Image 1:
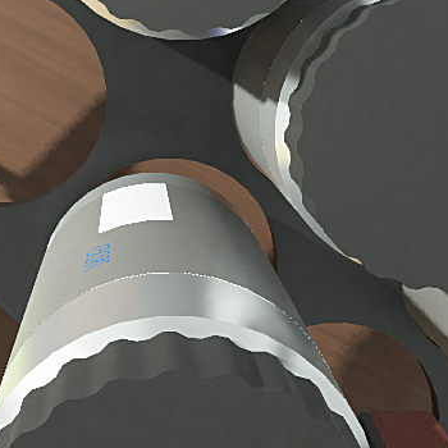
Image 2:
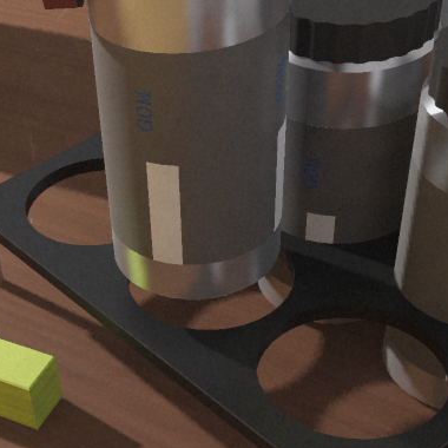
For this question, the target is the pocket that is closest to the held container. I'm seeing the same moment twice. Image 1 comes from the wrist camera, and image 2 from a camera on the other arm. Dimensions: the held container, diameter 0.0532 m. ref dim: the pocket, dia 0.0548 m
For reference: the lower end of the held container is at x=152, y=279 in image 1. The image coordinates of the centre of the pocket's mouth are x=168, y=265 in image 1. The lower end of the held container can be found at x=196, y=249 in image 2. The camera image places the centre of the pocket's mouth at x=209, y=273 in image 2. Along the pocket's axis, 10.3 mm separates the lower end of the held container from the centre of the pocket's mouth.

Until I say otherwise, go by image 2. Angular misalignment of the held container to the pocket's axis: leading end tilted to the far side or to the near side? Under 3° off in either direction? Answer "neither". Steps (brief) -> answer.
Leading end at x=196, y=249
50 mm back along its center line: x=191, y=114
If it were straight, that would be at x=191, y=114
The difference has a component of 0.0 px to the far side
At about 1.82 px/mm, that's 0.0 / 1.82 = 0.0 mm
Its rear end leans asin(0.0 / 50) = 0° that way
=> neither
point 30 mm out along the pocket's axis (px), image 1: x=174, y=304
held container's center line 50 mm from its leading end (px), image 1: x=160, y=359
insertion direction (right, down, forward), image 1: [0.00, -0.15, 0.99]
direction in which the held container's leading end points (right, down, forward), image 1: [0.00, -0.15, 0.99]
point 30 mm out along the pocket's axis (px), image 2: x=208, y=199
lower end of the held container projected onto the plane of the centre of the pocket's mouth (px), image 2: x=196, y=274
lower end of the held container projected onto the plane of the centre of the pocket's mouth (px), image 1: x=151, y=267
